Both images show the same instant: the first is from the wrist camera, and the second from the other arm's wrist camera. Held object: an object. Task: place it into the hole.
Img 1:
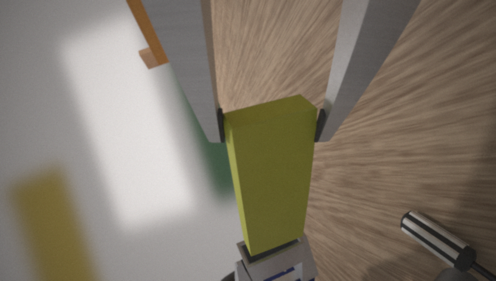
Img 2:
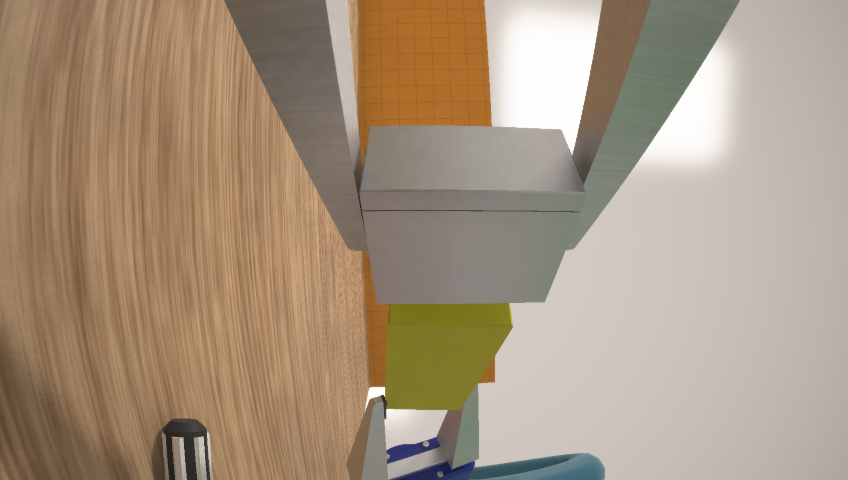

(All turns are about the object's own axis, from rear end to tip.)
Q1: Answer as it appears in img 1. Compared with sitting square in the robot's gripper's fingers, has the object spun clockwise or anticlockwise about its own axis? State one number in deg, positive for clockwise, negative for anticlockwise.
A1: -20
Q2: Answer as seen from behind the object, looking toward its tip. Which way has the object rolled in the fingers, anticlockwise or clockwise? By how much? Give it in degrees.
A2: Anticlockwise, 20°
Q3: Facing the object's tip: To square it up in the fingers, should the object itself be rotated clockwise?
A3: No
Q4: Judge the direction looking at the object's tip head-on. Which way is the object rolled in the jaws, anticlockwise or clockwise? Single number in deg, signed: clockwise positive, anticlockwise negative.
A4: 20
